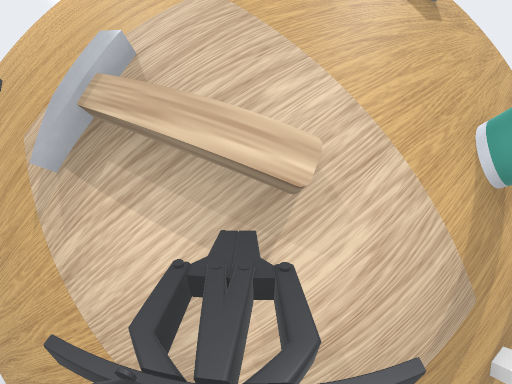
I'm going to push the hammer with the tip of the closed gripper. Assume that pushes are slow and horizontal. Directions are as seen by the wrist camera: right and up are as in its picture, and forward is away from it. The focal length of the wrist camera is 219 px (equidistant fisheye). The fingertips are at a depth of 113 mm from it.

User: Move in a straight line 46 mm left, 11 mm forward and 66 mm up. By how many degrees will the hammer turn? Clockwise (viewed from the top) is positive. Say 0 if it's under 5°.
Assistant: -10
